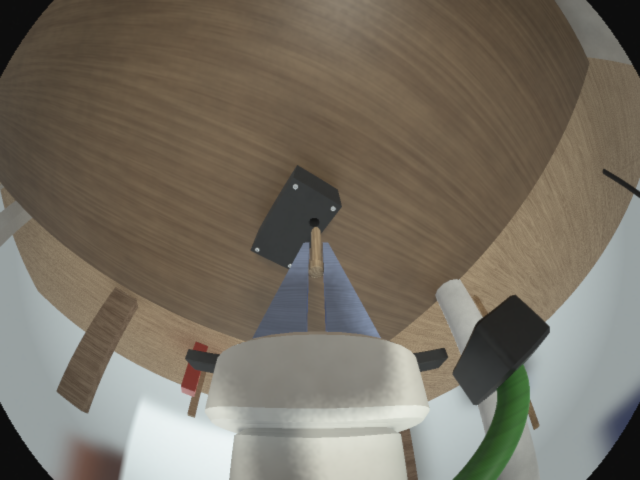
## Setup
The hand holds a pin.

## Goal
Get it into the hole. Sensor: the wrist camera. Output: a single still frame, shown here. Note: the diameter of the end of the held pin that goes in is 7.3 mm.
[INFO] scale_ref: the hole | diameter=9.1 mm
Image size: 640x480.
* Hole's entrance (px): (314, 222)
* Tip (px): (315, 229)
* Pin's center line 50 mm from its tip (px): (316, 271)
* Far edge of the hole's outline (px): (314, 227)
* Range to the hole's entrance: 19.3 cm
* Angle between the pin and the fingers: 0°
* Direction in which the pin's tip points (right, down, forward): [-0.02, -0.55, 0.83]
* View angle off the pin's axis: 31°
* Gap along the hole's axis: 18.0 mm
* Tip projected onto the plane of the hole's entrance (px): (315, 218)
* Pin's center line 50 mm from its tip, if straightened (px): (316, 271)

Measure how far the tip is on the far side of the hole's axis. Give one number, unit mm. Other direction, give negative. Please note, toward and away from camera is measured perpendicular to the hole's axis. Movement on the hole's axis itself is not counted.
-4.1

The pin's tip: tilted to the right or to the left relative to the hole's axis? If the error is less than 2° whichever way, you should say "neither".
neither
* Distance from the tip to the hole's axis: 4.4 mm
